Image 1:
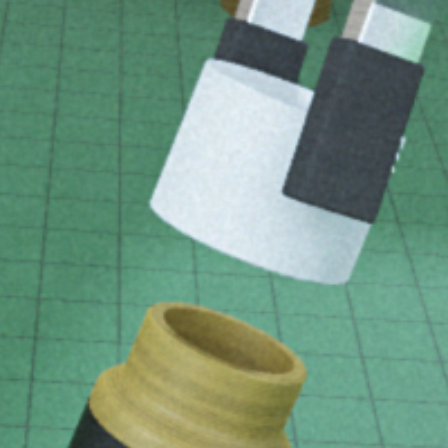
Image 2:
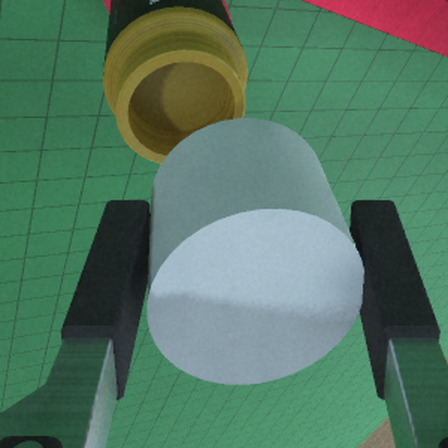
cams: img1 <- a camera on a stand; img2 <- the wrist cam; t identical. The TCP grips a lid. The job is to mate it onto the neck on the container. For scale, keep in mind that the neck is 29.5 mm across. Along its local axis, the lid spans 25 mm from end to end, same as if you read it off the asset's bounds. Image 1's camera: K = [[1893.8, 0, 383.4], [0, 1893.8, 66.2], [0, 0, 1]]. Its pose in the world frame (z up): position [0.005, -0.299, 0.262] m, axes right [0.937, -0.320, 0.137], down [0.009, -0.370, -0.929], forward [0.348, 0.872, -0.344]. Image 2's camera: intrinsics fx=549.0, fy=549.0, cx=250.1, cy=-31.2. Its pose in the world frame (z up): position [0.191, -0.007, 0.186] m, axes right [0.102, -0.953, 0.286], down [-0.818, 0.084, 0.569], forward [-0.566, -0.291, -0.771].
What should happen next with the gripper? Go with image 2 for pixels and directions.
Swing the lid's tail end 3° right, pivoting on its leading end. Move the lid 0.78 cm left and 0.95 cm to the near side. Then push it straight on.
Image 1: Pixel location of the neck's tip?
(229, 340)
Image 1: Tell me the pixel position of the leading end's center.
(249, 241)
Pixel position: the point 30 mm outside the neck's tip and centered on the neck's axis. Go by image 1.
(297, 181)
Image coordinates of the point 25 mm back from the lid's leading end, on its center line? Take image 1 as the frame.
(306, 100)
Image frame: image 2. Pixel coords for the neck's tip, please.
(182, 110)
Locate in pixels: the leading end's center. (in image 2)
(238, 193)
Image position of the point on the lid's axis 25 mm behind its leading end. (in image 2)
(259, 300)
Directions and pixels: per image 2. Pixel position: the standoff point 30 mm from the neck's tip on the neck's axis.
(197, 200)
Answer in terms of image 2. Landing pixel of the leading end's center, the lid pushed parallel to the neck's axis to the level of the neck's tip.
(223, 136)
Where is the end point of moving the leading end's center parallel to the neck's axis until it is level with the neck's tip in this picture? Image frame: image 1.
(202, 350)
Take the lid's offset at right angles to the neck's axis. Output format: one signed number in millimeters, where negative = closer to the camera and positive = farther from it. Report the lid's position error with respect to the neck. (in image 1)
-11.8
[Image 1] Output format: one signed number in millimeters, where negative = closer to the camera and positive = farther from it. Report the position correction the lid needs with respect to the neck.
11.8
